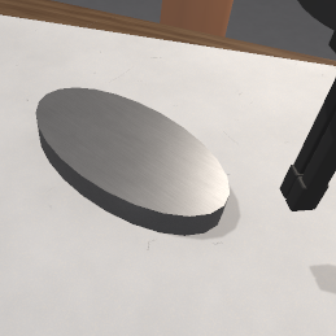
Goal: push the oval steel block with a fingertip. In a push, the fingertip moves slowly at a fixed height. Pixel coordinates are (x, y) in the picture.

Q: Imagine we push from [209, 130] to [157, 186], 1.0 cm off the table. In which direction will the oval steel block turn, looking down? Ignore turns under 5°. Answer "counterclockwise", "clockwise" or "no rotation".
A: clockwise
